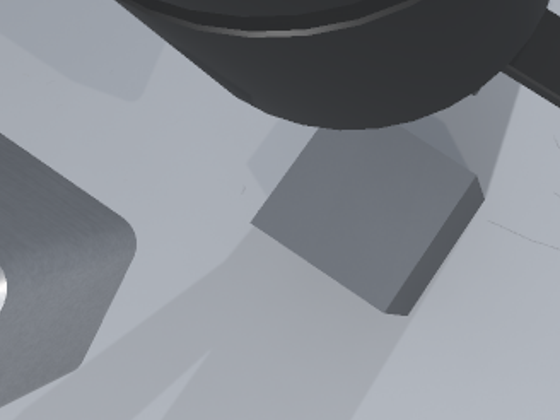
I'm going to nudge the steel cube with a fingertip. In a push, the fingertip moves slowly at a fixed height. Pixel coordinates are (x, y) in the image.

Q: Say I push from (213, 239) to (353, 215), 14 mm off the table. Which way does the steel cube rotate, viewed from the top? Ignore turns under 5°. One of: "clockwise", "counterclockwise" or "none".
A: none
